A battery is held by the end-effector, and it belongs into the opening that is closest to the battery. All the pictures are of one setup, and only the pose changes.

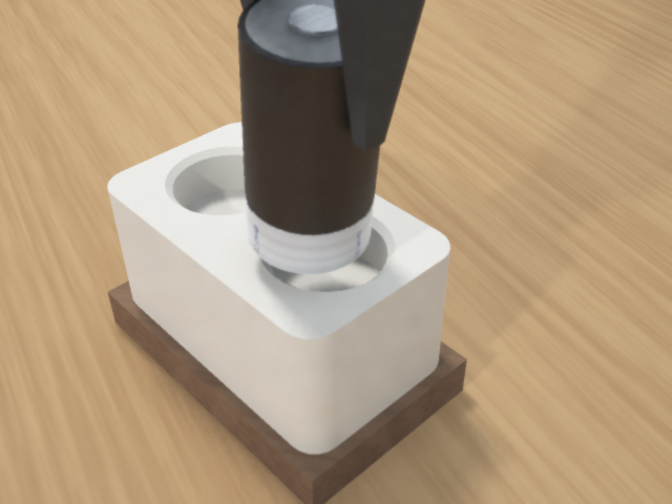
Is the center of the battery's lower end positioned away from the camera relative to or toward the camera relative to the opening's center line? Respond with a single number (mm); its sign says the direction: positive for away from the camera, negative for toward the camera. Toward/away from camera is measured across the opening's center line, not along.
-3
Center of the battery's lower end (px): (308, 229)
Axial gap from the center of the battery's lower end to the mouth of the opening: 8 mm

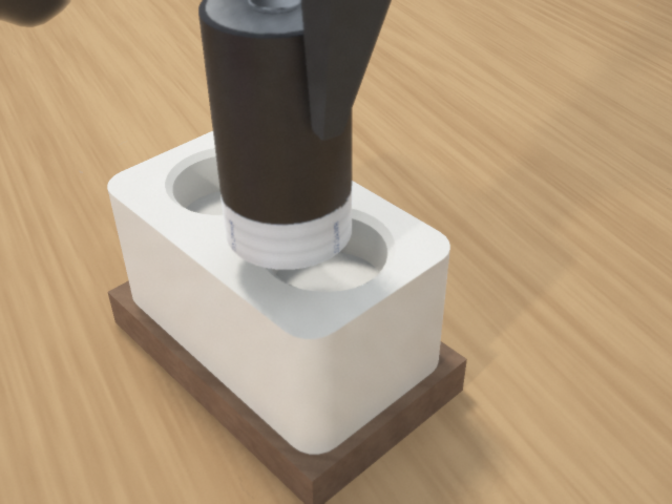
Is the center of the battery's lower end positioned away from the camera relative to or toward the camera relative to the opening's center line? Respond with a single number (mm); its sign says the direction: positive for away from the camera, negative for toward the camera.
-6
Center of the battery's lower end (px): (288, 229)
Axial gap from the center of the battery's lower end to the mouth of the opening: 11 mm

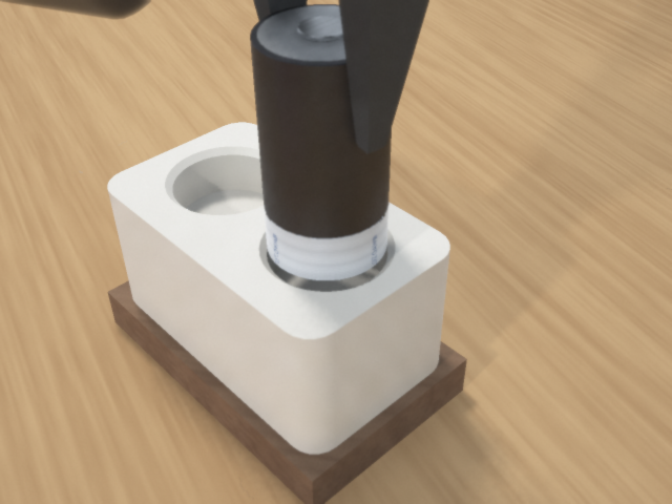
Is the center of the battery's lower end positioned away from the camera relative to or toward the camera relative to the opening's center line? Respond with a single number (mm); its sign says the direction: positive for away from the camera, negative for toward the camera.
0
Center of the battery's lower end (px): (327, 241)
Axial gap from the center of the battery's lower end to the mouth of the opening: 1 mm

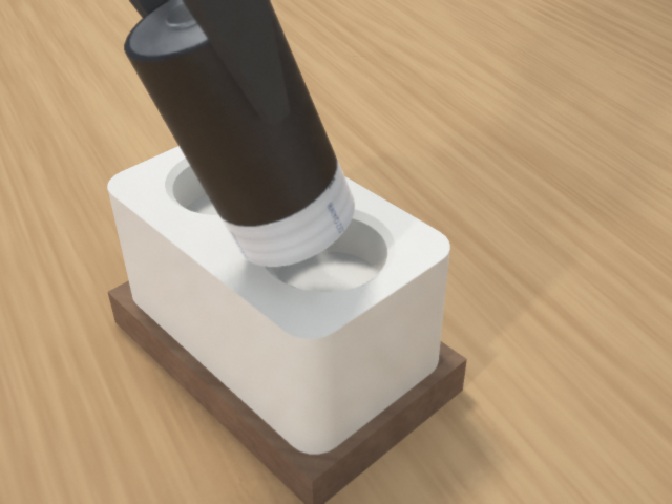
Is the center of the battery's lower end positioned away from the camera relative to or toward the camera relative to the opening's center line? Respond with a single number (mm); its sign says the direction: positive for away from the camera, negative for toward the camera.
-4
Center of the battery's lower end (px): (295, 221)
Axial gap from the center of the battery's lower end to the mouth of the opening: 12 mm

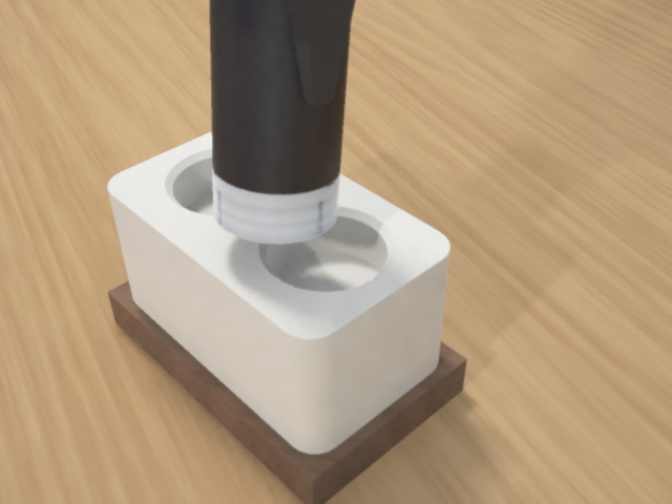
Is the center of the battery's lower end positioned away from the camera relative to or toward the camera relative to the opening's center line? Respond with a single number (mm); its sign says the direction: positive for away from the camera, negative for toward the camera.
1
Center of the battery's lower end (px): (275, 213)
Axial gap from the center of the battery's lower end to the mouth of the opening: 11 mm

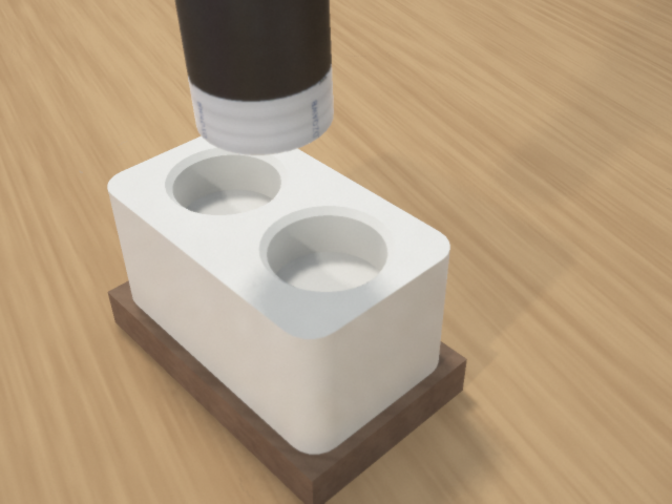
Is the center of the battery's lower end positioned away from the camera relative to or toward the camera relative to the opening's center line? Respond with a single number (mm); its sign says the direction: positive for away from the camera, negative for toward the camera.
-2
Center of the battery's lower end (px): (265, 117)
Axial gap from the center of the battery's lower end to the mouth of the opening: 42 mm

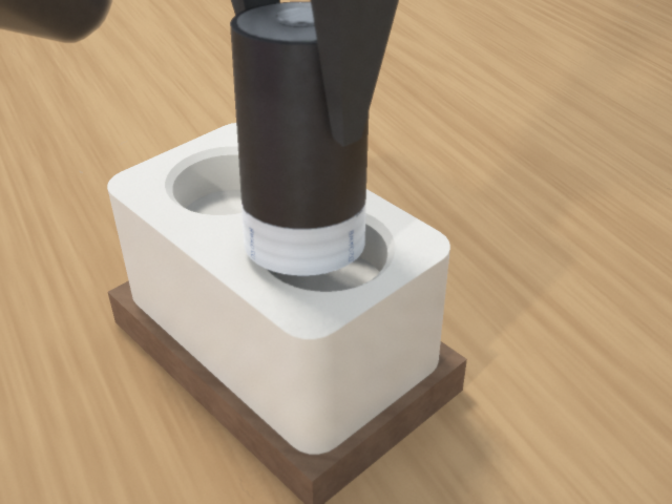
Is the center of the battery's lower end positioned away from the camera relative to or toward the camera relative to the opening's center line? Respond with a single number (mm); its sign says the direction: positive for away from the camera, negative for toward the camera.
-1
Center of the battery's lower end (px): (304, 242)
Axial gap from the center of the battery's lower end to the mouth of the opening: 2 mm

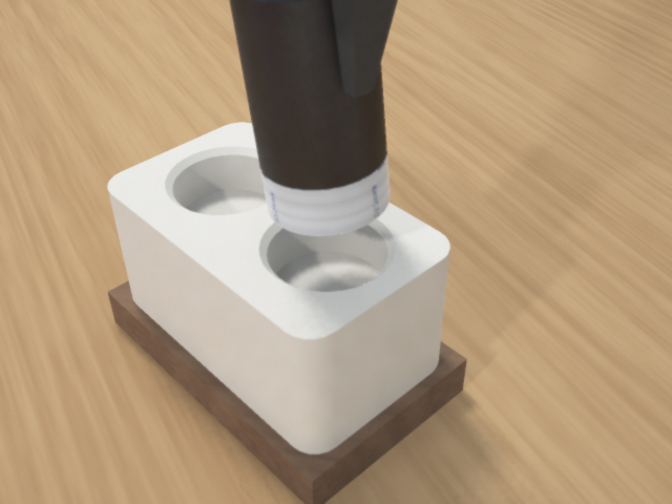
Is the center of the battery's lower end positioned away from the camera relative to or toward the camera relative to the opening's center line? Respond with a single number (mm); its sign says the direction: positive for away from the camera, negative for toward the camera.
2
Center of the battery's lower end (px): (328, 200)
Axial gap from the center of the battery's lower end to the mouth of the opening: 14 mm
